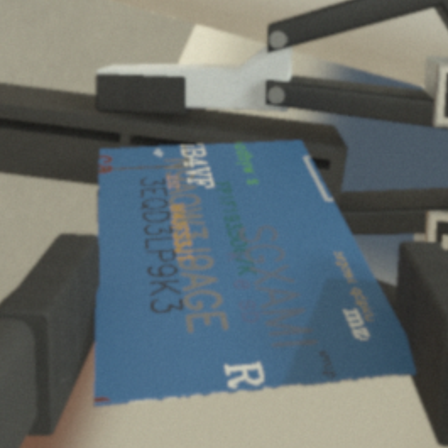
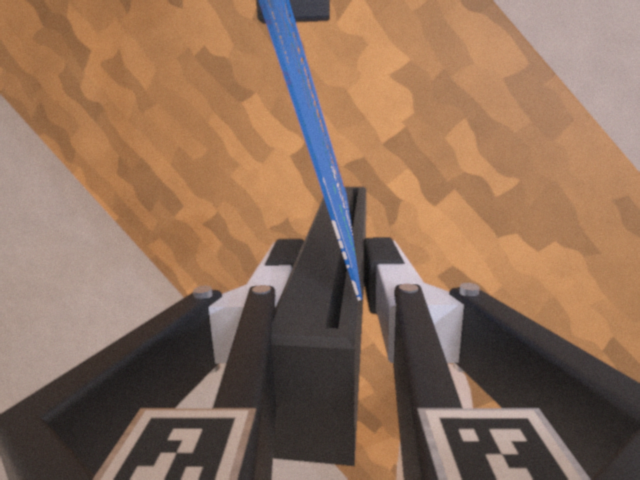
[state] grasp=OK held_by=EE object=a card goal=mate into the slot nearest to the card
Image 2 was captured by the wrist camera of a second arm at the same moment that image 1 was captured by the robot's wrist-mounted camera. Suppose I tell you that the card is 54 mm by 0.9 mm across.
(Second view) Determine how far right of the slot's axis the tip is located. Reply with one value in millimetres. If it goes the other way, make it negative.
2.8
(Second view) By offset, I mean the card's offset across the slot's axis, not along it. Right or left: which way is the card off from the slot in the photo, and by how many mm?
Right, 2.8 mm
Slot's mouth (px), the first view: (229, 152)
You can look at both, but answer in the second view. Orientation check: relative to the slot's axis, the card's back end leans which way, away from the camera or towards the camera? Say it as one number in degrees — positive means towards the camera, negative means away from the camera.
11.5
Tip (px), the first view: (202, 145)
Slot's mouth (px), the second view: (341, 268)
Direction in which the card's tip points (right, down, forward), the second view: [0.29, 0.80, 0.53]
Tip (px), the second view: (351, 237)
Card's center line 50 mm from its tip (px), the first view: (231, 256)
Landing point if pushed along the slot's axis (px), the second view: (351, 257)
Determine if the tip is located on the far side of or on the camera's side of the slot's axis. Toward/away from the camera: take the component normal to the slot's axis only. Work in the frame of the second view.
Far side
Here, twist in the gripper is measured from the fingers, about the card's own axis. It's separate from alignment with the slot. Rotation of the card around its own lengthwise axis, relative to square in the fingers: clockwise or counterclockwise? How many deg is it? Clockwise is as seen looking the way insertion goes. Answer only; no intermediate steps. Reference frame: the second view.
Clockwise, 1.4°
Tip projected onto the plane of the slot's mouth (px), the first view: (204, 140)
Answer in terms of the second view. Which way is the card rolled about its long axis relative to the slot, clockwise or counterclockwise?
Counterclockwise
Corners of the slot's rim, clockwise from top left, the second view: (344, 231), (352, 231), (338, 328), (324, 328)
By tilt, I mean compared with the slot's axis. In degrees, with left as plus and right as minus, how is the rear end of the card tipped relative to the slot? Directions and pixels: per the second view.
+14.1°
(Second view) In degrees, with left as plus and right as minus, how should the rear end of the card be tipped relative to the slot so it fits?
-14.1°
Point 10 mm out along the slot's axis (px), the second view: (341, 235)
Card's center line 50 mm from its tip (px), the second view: (295, 56)
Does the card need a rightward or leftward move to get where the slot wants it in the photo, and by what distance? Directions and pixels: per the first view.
Rightward, 7.0 mm
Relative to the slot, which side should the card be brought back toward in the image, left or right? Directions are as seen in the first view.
Right
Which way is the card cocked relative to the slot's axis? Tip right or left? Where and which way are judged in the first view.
Left
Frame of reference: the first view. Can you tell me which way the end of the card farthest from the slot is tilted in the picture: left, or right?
Right
